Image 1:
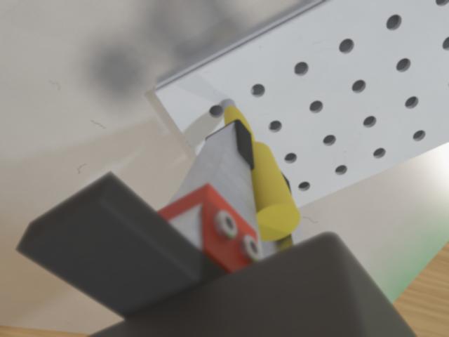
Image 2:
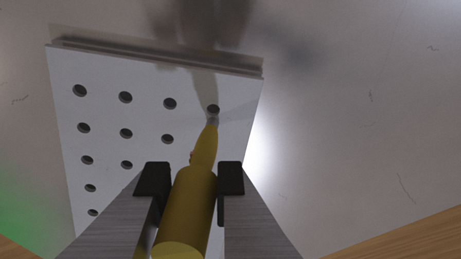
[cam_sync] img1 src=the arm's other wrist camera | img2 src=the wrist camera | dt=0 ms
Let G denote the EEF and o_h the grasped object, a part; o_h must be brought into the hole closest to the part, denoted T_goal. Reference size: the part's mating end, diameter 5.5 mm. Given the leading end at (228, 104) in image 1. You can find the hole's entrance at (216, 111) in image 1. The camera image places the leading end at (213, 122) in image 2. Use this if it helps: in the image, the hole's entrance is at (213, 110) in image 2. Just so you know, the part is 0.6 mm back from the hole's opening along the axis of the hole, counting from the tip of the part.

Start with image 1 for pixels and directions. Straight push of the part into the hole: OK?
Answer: Not yet. Swing the part's tail end 4° left and 5° toward the camera, pivoting on its leading end. Shift the part 5 mm left and 2 mm away from the camera. Then guide it straight in.
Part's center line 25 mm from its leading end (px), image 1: (242, 139)
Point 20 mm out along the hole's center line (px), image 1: (221, 136)
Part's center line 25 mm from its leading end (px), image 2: (203, 159)
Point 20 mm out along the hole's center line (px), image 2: (211, 136)
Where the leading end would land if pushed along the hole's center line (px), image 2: (213, 121)
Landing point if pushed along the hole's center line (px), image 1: (227, 103)
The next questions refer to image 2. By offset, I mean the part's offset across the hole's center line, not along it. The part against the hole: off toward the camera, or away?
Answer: away
